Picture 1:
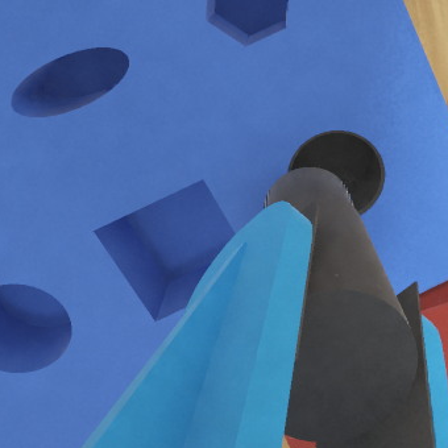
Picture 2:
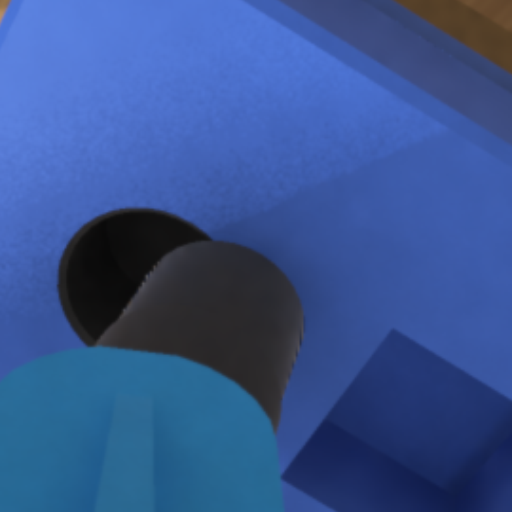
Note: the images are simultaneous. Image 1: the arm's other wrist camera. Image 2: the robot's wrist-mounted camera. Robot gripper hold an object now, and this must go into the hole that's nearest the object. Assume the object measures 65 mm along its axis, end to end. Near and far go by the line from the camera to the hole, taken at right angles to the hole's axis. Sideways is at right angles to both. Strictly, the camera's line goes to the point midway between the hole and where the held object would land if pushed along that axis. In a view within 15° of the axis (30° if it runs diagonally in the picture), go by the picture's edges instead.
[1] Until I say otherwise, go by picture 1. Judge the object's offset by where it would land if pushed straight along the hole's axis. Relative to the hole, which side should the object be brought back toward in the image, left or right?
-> Right
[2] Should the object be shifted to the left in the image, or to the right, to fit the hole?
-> It should be shifted to the right.
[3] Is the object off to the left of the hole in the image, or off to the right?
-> It's off to the left.
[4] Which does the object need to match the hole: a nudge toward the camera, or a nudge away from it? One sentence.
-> It needs a nudge toward the camera.
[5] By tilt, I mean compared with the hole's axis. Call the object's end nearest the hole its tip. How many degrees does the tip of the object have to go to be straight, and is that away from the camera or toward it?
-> 2.0°, toward the camera
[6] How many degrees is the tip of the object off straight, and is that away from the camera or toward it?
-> 2.0°, away from the camera
